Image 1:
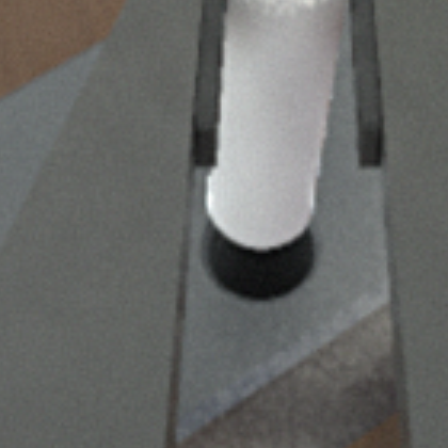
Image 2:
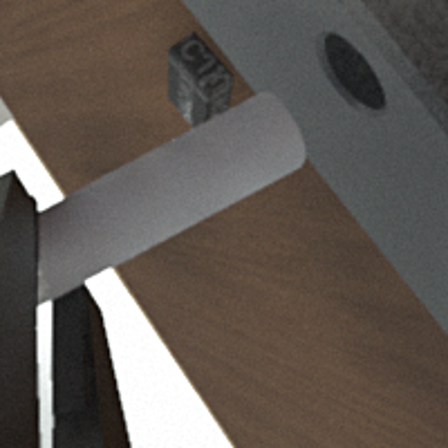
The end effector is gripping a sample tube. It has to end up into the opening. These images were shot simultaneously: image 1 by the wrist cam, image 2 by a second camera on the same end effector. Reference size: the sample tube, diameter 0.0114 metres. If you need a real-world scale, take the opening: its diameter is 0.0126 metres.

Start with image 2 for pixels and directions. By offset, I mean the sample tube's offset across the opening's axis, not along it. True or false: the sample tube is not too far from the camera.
True
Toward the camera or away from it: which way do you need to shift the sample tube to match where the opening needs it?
Away
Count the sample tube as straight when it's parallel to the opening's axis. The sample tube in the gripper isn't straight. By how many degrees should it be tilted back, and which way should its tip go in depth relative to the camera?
4°, tip away from the camera
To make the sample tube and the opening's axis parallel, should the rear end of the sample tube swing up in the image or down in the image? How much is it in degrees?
Down, 8°
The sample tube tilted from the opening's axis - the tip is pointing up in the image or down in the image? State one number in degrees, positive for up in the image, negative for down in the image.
-8
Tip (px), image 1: (259, 208)
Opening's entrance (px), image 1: (261, 247)
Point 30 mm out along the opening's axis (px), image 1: (257, 115)
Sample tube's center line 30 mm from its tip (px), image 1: (281, 30)
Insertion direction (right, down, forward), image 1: [0.00, 0.58, 0.81]
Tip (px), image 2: (285, 127)
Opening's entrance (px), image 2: (350, 75)
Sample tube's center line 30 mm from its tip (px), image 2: (90, 231)
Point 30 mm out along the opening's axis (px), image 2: (176, 200)
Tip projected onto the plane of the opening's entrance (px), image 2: (355, 76)
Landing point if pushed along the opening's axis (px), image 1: (261, 256)
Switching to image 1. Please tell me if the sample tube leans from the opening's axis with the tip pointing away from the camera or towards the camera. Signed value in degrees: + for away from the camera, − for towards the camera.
-7
